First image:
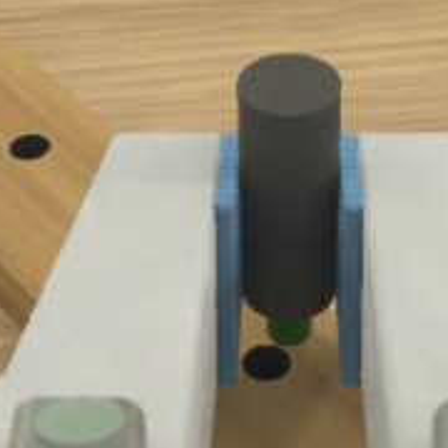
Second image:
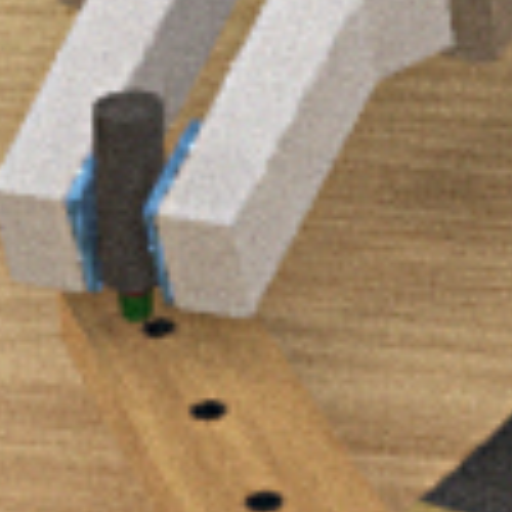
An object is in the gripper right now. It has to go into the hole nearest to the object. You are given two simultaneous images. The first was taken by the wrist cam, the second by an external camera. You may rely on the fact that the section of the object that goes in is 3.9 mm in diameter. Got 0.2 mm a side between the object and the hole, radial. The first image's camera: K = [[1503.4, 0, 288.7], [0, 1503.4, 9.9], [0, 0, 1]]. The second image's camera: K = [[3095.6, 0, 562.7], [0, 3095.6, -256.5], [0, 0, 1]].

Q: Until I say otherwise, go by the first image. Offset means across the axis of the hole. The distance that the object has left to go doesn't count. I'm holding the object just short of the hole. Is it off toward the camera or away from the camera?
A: It's off away from the camera.
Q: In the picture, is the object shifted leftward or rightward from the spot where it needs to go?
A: It's shifted rightward.
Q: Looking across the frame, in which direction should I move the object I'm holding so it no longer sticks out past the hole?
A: To the left.
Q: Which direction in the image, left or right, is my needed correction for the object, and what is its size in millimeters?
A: Left, 2.0 mm
